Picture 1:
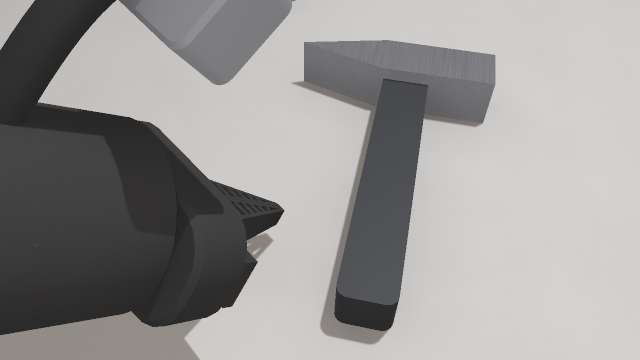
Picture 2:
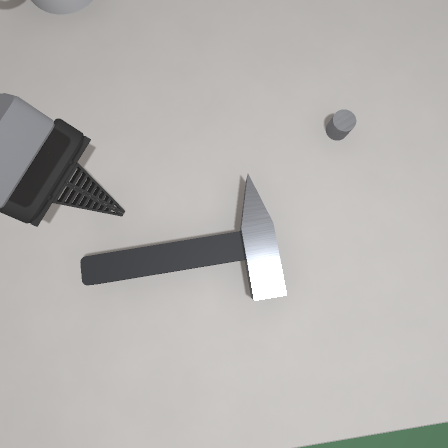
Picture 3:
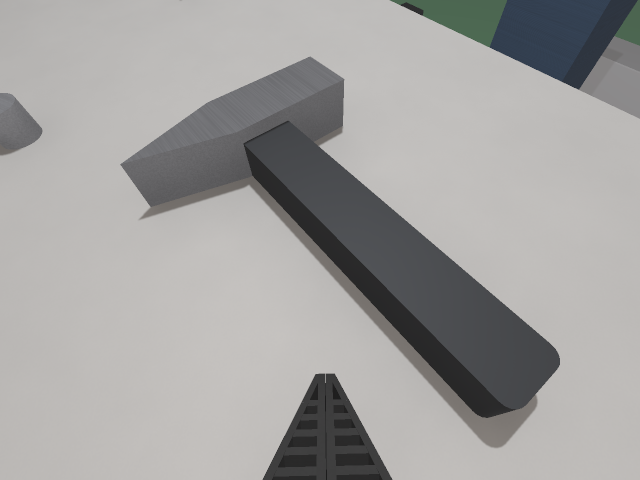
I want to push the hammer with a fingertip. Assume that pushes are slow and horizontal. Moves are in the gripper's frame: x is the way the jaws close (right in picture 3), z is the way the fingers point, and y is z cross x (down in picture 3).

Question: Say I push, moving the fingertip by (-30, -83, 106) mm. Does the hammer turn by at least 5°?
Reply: Yes.
